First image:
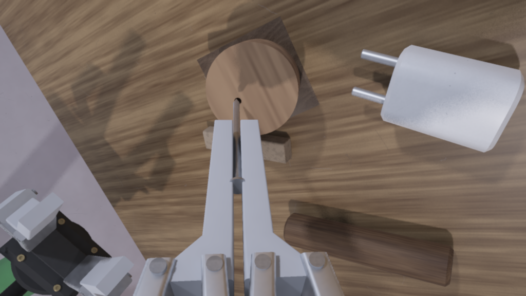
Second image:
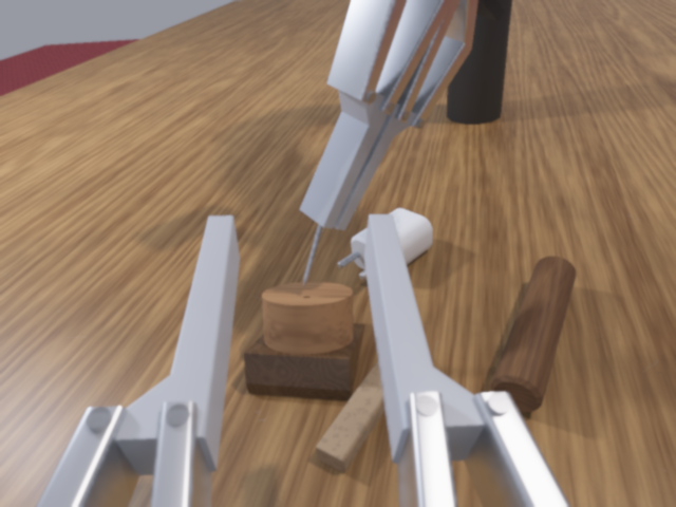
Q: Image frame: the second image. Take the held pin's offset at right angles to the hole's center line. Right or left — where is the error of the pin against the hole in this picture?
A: Left
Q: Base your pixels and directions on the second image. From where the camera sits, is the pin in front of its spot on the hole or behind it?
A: behind
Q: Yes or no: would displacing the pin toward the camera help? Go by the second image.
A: Yes
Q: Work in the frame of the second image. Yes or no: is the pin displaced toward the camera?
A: No
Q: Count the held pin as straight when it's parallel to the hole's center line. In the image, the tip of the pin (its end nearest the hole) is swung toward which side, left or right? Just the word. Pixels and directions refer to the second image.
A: left
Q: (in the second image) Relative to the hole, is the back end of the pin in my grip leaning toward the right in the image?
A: Yes
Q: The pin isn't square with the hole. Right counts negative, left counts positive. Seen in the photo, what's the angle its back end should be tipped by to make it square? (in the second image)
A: 17.0°
